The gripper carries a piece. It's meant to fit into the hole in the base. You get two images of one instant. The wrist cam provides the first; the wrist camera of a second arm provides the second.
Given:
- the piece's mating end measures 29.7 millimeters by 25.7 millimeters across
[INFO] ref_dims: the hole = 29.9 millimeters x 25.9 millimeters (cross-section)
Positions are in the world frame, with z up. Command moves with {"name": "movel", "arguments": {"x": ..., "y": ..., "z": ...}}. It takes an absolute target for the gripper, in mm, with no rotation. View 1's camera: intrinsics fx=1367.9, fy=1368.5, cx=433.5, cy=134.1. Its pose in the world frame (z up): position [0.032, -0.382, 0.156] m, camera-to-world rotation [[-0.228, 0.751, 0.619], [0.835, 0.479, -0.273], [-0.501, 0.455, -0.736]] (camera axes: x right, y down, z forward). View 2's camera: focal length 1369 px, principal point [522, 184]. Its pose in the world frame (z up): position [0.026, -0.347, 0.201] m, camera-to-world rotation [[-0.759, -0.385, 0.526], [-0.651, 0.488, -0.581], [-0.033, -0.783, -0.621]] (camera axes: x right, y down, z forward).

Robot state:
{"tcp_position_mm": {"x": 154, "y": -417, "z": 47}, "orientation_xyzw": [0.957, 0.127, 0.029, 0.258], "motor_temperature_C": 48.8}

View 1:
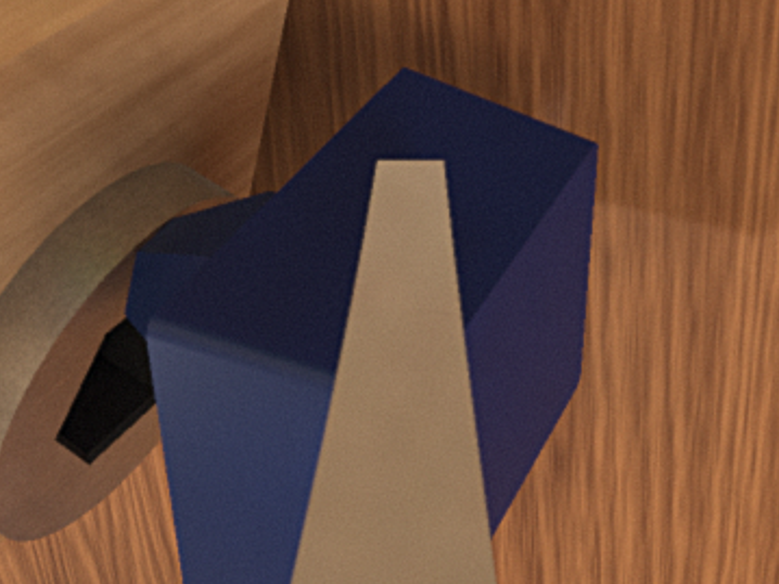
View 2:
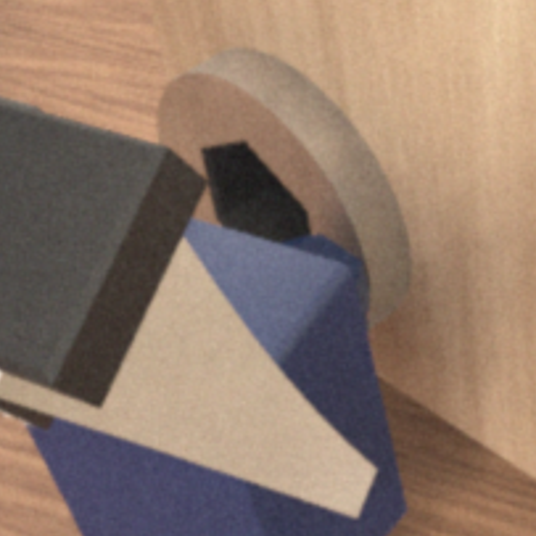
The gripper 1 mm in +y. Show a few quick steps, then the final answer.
Now at {"x": 154, "y": -417, "z": 47}
Move by {"x": 0, "y": 1, "z": 0}
x: 154 + 0 = 154
y: -417 + 1 = -416
z: 47 + 0 = 47
=> {"name": "movel", "arguments": {"x": 154, "y": -416, "z": 47}}
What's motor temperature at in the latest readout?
48.8 C
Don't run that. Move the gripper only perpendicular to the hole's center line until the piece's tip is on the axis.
{"name": "movel", "arguments": {"x": 174, "y": -417, "z": 46}}
